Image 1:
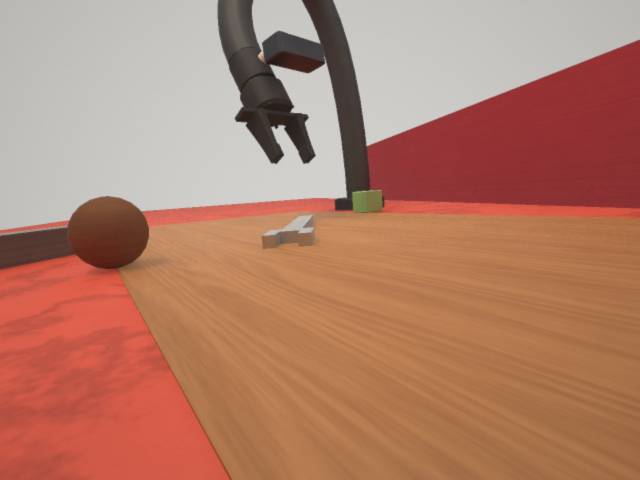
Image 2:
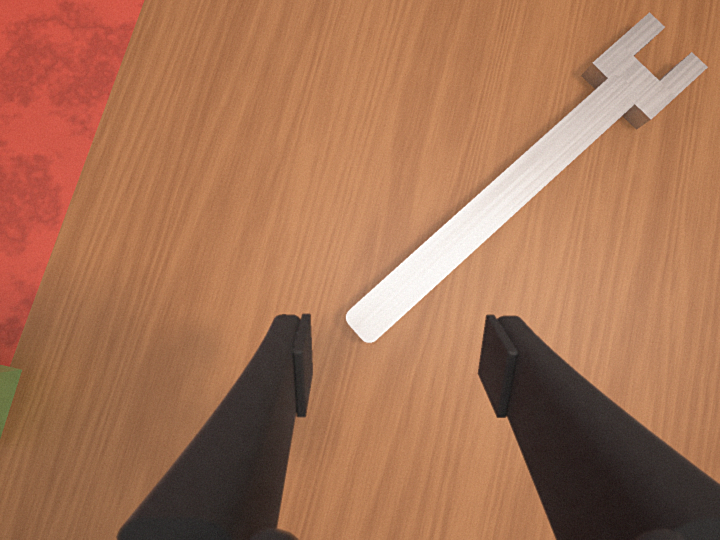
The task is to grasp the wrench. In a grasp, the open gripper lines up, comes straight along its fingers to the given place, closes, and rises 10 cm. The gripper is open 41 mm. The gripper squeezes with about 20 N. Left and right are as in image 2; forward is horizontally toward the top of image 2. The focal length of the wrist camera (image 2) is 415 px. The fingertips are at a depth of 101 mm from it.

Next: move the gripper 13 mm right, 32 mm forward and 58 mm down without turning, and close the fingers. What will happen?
The fingers miss it, and close on air.

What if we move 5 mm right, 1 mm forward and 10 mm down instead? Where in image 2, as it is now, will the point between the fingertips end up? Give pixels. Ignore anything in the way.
[412, 337]
